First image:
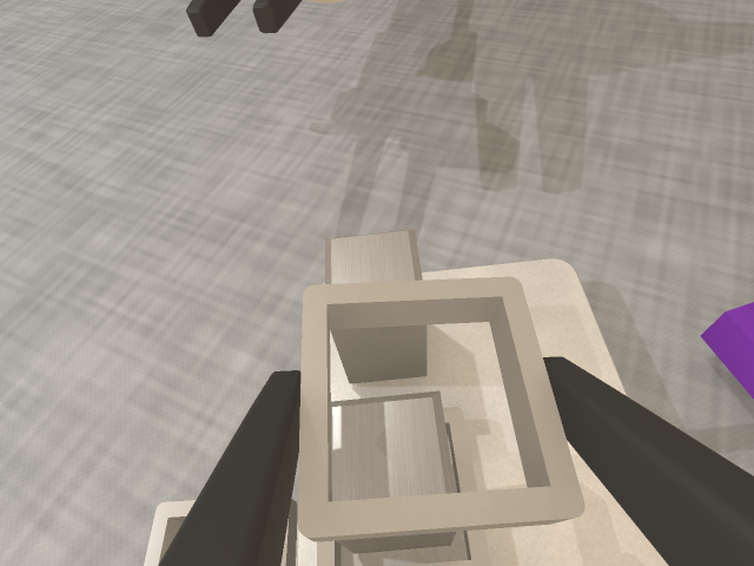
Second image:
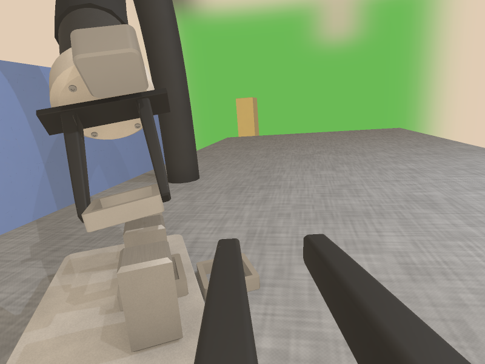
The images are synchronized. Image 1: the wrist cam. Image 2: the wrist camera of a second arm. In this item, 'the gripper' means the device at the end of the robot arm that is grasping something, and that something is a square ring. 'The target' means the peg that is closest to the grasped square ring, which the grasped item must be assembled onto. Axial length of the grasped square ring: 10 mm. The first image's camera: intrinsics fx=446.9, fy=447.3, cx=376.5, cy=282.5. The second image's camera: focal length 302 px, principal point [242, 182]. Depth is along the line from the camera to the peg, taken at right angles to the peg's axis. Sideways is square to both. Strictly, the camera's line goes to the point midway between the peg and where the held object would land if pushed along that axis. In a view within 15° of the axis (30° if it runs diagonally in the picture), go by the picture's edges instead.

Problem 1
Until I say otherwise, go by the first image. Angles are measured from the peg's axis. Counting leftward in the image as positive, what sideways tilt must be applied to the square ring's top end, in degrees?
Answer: 7°

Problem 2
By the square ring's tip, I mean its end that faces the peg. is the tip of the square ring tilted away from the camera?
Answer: yes

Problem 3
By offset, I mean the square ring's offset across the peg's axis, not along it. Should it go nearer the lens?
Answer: Yes

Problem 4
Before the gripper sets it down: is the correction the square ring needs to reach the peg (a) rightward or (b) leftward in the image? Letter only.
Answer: b

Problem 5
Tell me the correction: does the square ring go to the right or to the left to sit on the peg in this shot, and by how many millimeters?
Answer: To the left, 7.7 millimeters

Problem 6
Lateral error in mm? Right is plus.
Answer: 7.7 mm
